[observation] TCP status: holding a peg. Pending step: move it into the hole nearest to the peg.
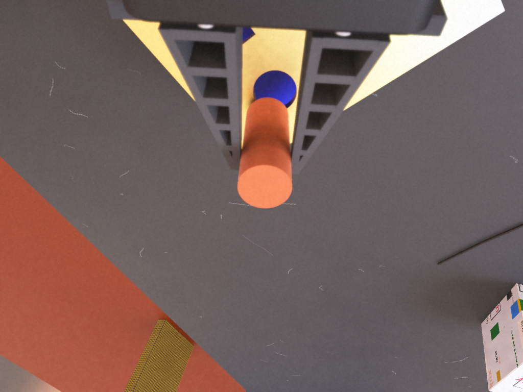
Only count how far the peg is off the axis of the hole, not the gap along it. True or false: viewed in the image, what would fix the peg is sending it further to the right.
True
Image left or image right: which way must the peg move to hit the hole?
Image right
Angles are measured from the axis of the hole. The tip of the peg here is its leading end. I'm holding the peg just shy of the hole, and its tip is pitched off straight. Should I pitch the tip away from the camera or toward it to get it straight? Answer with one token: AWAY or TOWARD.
AWAY
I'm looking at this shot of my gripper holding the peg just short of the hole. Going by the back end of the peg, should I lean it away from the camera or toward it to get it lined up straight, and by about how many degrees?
Toward the camera, 2°
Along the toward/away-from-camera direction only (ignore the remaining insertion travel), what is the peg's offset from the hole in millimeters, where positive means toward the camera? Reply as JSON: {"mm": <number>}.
{"mm": -11.1}
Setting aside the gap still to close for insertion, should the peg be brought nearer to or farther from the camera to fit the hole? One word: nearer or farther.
nearer
